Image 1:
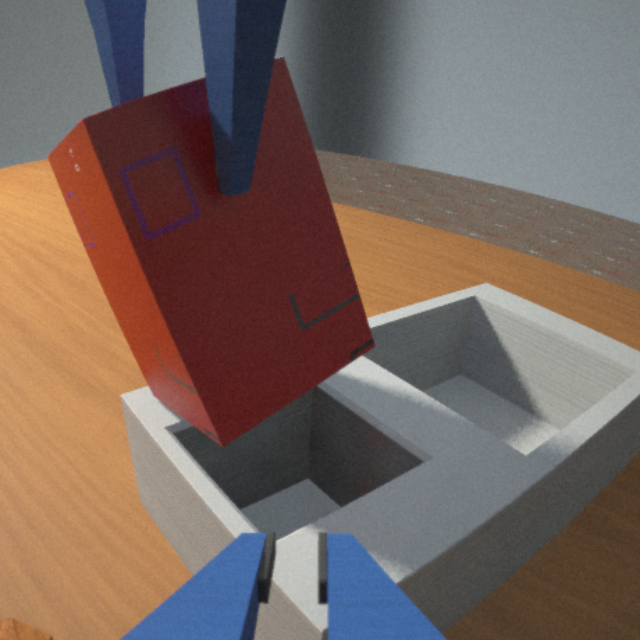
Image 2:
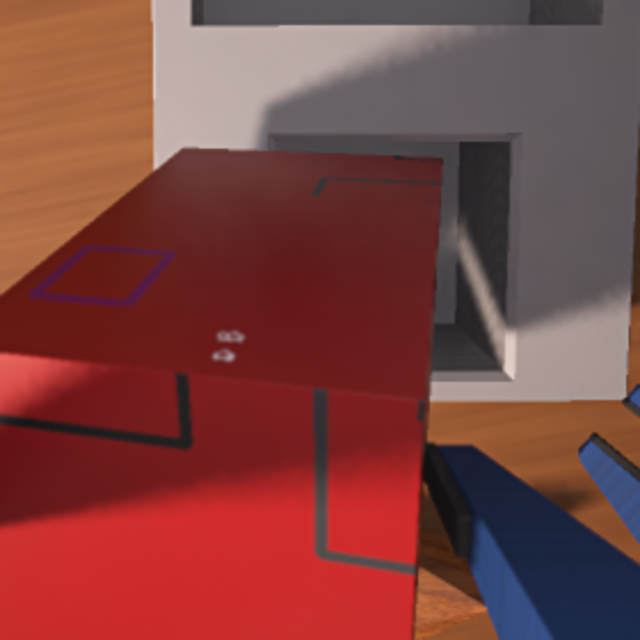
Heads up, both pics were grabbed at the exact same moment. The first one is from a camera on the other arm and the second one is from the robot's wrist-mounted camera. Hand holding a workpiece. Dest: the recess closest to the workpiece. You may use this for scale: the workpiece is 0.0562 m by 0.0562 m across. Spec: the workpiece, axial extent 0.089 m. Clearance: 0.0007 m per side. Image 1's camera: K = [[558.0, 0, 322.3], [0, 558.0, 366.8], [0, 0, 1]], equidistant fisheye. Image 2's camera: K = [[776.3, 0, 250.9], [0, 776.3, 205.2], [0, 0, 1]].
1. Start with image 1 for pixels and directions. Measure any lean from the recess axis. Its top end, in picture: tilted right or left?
left
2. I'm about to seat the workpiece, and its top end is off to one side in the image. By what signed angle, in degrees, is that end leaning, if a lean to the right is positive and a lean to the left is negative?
-20°
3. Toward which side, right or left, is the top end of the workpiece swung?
left
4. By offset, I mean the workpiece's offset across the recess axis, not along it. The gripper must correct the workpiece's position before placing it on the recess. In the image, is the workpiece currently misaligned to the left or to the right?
To the left
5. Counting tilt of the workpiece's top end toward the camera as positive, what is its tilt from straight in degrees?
-4°
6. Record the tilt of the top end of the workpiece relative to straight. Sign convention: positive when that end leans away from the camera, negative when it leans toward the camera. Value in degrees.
4°
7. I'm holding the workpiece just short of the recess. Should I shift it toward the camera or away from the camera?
I should shift it toward the camera.
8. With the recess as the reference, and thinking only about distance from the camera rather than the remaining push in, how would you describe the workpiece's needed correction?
Closer to the camera
